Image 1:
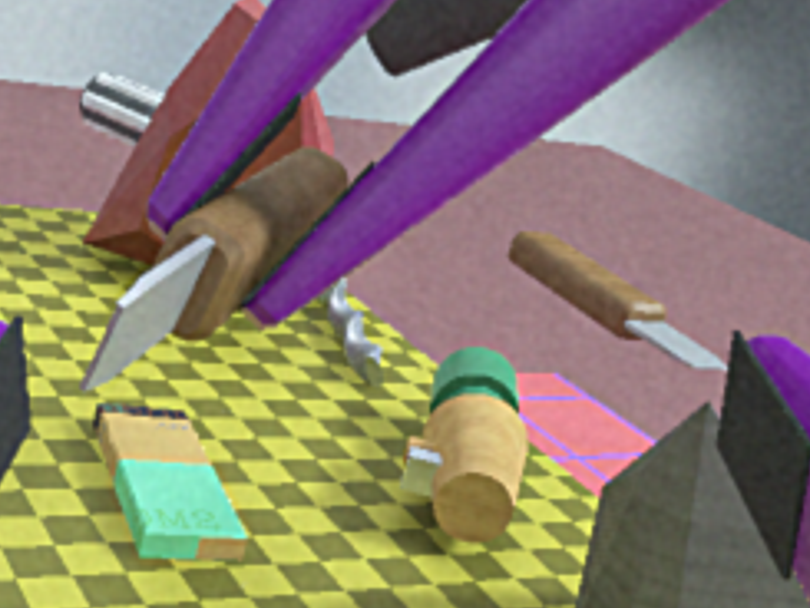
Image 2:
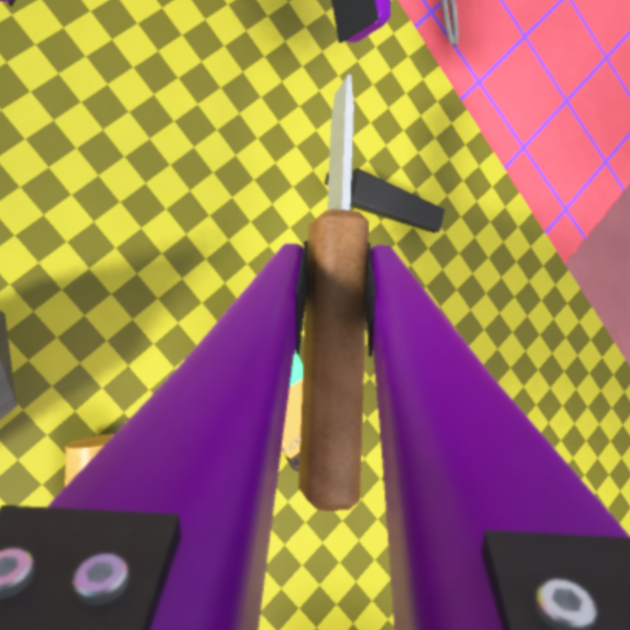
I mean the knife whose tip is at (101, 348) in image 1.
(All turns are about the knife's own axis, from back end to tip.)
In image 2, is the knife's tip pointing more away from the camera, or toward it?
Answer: away
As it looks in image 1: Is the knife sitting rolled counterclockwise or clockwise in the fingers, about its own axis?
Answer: counterclockwise
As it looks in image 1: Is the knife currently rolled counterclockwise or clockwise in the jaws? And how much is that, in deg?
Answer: 13° counterclockwise
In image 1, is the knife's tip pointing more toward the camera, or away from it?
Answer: toward
